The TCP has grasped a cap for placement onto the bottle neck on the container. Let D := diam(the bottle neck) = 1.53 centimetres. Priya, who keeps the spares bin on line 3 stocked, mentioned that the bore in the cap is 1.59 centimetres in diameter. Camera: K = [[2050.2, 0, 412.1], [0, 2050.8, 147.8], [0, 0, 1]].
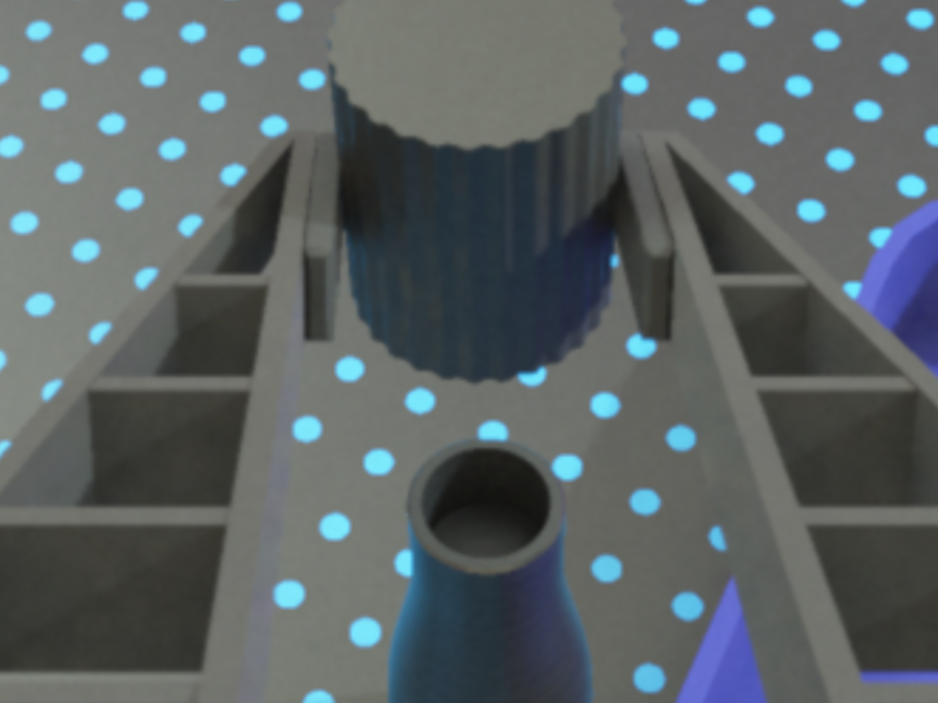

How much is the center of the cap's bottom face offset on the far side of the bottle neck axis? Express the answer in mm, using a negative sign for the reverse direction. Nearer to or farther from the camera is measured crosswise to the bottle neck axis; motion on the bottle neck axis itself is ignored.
-4
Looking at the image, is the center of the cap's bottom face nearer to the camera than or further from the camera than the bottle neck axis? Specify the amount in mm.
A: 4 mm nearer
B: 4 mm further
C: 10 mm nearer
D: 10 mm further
A
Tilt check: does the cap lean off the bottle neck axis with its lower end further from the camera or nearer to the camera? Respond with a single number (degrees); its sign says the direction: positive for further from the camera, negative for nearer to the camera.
0
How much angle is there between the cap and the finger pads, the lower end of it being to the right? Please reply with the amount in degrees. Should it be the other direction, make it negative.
2
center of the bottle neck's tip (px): (486, 502)
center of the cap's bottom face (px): (481, 276)
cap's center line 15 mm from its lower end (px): (478, 151)
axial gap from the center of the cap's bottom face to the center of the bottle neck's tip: 40 mm
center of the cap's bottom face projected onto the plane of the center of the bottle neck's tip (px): (486, 539)
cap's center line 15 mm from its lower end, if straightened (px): (478, 151)
